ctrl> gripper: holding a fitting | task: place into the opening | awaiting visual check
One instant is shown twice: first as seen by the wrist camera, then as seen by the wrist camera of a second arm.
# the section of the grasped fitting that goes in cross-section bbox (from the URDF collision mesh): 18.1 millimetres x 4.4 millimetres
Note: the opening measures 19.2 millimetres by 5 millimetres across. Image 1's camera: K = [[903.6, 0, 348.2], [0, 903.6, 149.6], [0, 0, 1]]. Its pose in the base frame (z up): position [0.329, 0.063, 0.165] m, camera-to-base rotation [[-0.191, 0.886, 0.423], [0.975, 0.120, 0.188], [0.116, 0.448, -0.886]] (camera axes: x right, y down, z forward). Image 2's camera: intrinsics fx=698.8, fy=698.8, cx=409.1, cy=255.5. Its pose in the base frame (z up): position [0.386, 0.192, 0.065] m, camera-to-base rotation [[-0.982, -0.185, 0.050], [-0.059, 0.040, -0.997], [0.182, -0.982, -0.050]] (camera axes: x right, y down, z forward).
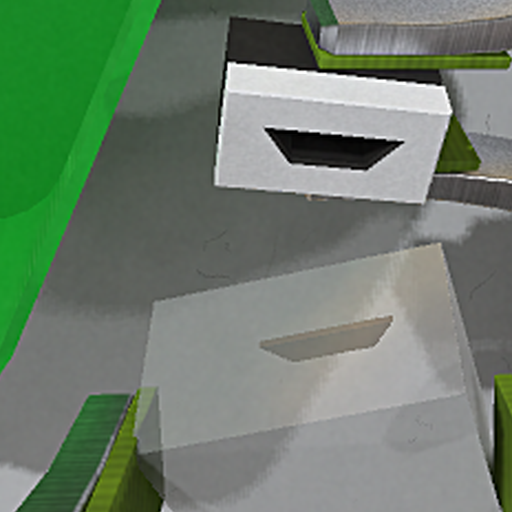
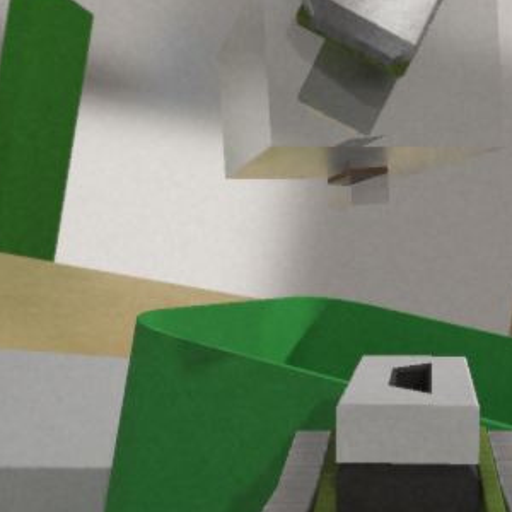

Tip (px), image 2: x=354, y=207
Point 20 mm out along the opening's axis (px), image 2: x=411, y=245
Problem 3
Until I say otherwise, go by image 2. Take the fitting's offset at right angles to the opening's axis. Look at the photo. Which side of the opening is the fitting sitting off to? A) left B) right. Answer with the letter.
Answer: A
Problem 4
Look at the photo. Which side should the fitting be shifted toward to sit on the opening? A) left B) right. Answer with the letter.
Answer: B
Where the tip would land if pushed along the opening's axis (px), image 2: x=353, y=374
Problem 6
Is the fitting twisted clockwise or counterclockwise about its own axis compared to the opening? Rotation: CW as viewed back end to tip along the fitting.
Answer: Counterclockwise
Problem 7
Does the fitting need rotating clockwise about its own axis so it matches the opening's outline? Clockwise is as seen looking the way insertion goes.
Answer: Yes
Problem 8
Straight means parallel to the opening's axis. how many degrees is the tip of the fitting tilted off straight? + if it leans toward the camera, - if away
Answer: +2°
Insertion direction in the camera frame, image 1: [-0.08, -0.60, 0.80]
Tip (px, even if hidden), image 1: x=328, y=314
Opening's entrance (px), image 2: x=411, y=376
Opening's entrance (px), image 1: x=331, y=151
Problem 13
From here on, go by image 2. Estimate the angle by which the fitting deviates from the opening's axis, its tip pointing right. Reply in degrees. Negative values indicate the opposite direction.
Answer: 3
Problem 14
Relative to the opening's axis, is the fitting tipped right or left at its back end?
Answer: Left
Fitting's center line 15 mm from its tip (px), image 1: x=331, y=408
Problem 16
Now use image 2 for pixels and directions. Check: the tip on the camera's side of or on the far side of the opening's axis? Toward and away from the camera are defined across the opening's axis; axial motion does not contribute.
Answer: Far side
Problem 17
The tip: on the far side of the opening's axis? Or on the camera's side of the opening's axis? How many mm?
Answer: 1 mm to the far side
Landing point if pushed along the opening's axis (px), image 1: x=317, y=194
